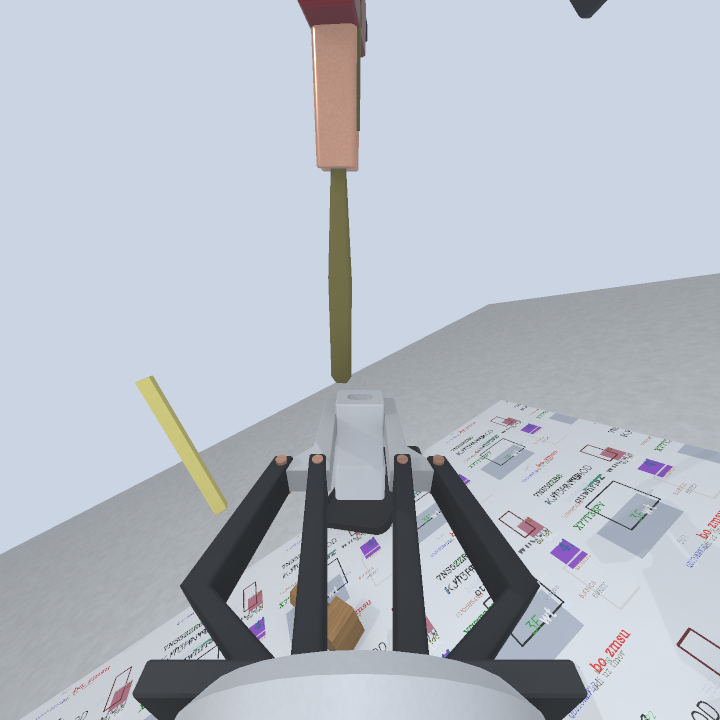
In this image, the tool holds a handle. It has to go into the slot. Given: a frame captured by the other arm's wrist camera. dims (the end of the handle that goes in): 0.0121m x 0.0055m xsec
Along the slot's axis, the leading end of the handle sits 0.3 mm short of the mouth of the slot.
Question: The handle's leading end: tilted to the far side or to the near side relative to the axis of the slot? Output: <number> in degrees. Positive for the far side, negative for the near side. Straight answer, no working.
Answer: 7

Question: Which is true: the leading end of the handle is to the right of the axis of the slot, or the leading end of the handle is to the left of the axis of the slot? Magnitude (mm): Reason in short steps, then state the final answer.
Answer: Leading end at [341, 381], slot at [359, 396]
Gap along the axis ≈ 0.3 mm
Pushed straight in, it lands at [341, 382]
Its miss has a component of 18.3 px left
Scale that way ≈ 1.77 px/mm
Offset = 18.3 / 1.77 = 10.3 mm
=> left, 10.3 mm

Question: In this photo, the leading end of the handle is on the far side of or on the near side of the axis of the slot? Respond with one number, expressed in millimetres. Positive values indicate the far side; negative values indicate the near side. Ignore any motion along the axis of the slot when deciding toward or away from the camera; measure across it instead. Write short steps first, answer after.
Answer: Leading end at [341, 381], slot at [359, 396]
Gap along the axis ≈ 0.3 mm
Pushed straight in, it lands at [341, 382]
Its miss has a component of 14.7 px to the far side
Scale that way ≈ 0.72 px/mm
Offset = 14.7 / 0.72 = 20.4 mm
=> 20.4

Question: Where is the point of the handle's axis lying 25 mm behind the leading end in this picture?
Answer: [340, 342]

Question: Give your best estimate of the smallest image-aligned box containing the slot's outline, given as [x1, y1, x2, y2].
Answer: [347, 393, 372, 399]

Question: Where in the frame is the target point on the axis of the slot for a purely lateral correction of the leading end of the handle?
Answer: [359, 396]
